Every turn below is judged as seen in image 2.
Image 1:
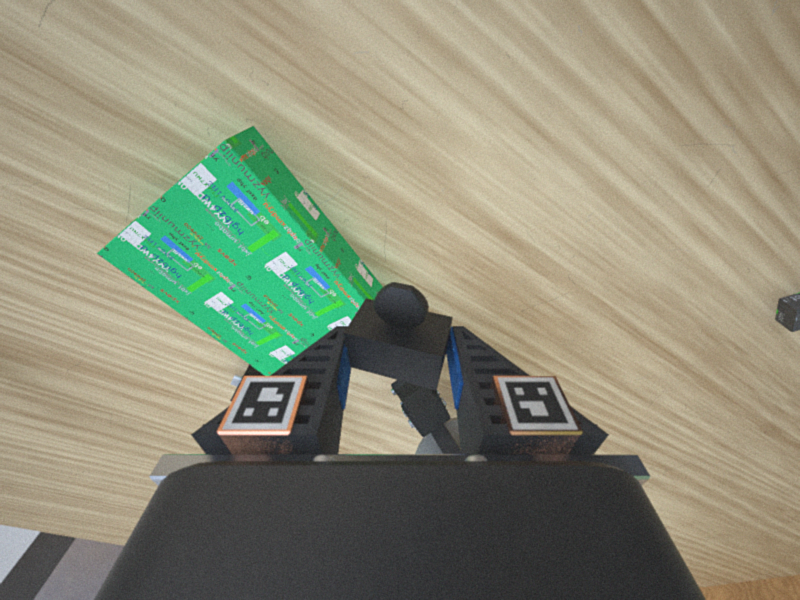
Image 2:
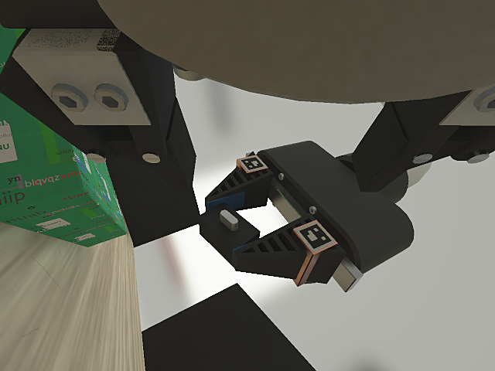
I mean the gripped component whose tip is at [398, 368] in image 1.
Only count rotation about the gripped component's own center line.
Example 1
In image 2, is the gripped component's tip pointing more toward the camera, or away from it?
Toward
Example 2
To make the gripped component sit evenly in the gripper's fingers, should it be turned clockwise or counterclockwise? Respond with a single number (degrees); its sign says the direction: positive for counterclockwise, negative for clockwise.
-17
